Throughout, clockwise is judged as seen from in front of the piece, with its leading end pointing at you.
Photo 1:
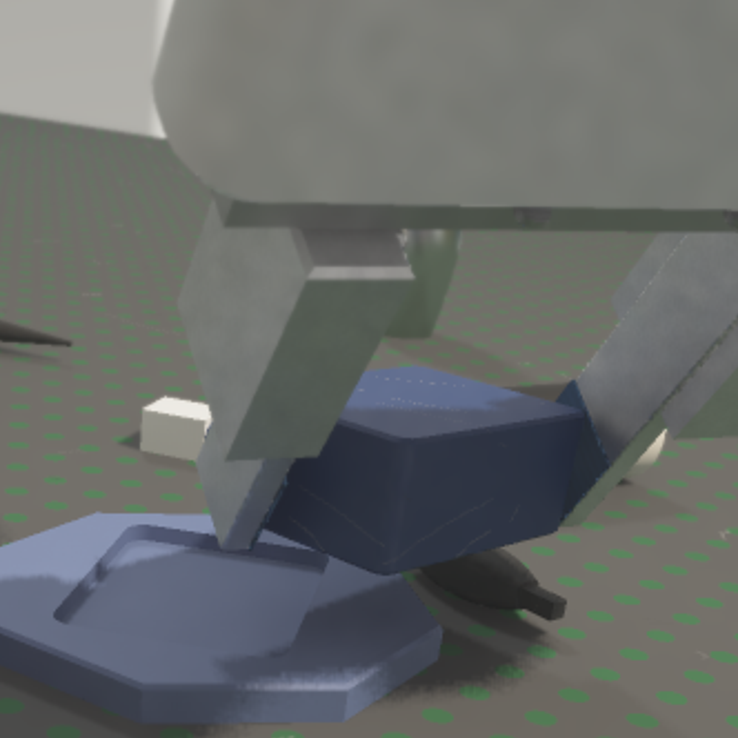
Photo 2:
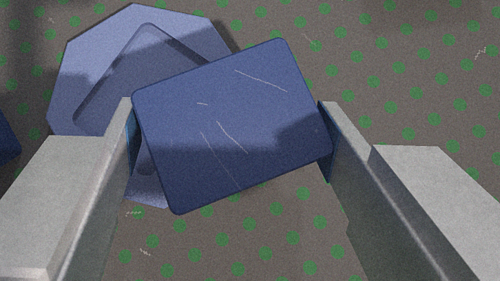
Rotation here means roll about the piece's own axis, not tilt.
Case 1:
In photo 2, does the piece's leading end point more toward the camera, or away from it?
Away
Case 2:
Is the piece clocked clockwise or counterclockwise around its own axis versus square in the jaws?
Clockwise
